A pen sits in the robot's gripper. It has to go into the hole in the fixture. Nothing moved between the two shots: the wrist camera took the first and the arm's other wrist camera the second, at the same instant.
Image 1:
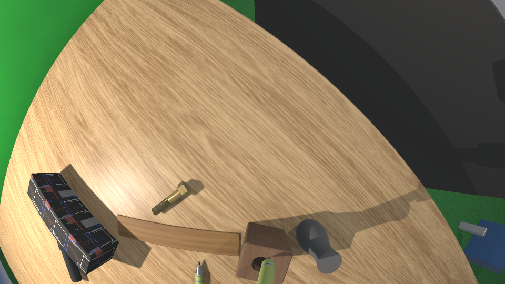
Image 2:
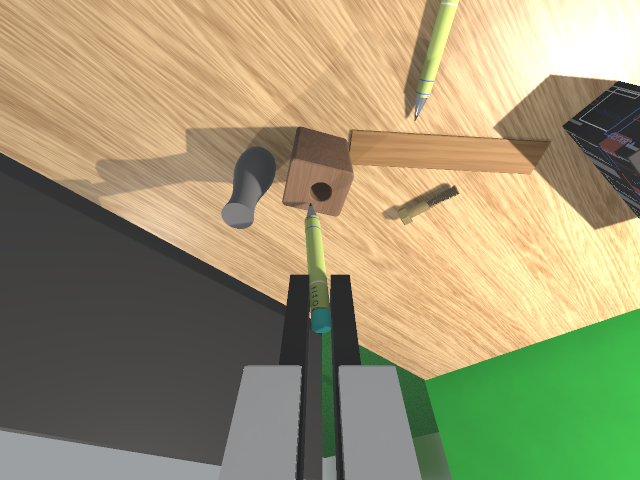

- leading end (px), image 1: (269, 257)
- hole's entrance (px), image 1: (260, 264)
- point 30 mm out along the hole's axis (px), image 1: (260, 282)
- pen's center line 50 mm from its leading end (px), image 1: (265, 282)
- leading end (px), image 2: (310, 203)
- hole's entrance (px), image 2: (320, 192)
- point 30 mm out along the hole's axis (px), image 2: (320, 217)
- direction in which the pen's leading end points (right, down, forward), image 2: [-0.09, -0.74, 0.66]
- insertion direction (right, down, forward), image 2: [0.00, -0.65, 0.76]
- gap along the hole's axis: 1.8 mm
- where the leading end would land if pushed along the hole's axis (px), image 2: (310, 202)
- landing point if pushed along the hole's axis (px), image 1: (269, 256)

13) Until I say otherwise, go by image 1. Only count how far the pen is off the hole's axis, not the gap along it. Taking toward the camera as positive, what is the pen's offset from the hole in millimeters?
7.8 mm

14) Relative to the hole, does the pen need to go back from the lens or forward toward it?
Back from the lens, 7.8 mm.

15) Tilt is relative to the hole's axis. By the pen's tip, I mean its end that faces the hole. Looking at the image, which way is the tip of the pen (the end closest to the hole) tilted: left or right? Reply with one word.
right

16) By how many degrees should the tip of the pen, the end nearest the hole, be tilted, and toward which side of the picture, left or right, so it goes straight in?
5° to the left

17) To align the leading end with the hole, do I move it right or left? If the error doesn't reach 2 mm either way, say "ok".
left

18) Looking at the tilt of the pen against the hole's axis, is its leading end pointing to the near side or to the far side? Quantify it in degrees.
far side, 8°

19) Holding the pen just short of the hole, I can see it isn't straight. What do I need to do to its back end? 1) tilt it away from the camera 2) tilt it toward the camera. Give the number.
1

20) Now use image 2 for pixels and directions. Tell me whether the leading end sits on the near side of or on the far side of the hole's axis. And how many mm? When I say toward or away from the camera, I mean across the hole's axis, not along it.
far side, 8.3 mm

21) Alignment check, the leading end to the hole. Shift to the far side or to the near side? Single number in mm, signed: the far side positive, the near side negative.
-8.3
